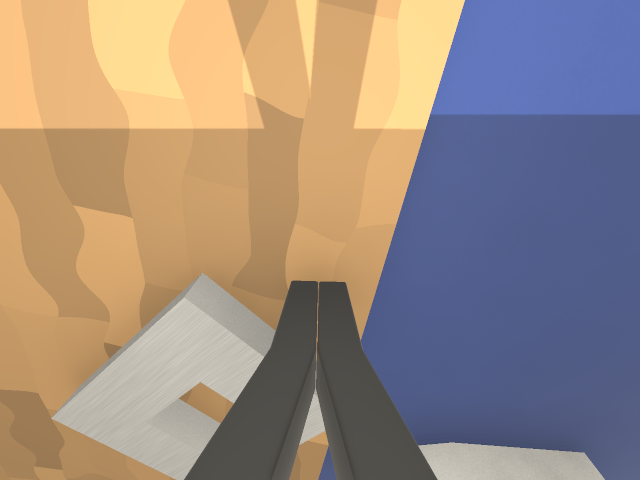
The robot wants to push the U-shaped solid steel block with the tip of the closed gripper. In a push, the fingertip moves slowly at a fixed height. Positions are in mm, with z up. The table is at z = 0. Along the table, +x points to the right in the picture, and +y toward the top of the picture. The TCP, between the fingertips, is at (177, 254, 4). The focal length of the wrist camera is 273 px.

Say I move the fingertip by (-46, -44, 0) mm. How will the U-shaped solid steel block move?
It slides along with almost no turn.
